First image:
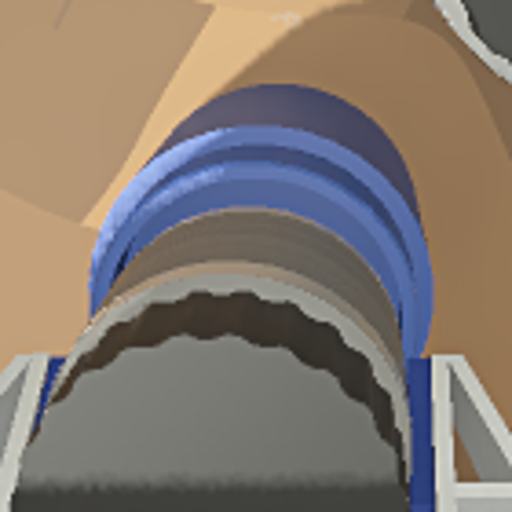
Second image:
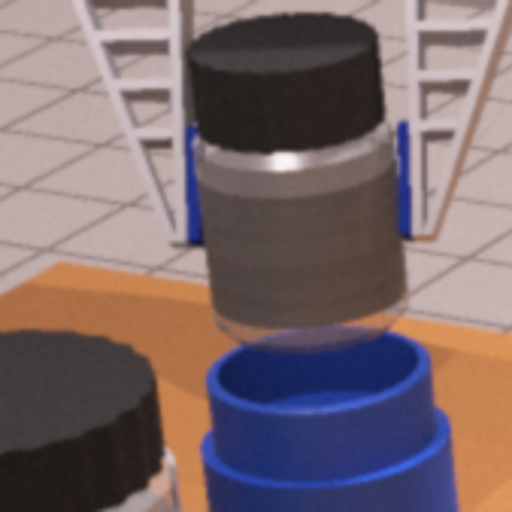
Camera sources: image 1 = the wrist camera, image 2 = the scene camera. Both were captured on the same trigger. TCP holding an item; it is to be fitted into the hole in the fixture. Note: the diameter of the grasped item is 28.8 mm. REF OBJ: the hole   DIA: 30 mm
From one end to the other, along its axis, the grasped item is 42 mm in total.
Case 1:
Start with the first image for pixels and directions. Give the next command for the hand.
It's lined up and straight, so push it straight in.
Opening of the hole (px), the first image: [255, 324]
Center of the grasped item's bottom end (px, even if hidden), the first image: [252, 348]
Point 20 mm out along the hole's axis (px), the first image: [240, 385]
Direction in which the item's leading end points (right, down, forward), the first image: [-0.03, -0.23, 0.97]
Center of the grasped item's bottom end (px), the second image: [312, 321]
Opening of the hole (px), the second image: [318, 367]
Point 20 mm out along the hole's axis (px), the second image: [304, 239]
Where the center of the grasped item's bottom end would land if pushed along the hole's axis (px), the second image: [317, 366]
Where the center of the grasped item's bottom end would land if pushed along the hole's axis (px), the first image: [256, 328]
